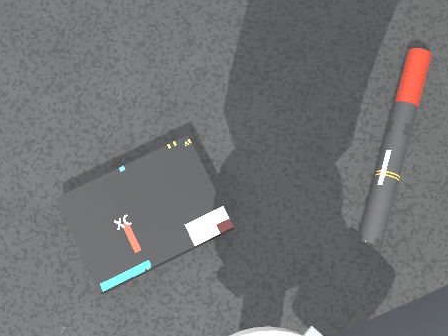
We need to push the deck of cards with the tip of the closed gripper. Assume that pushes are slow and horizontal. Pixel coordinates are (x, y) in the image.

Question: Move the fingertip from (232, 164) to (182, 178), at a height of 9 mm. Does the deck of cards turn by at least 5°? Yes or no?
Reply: Yes
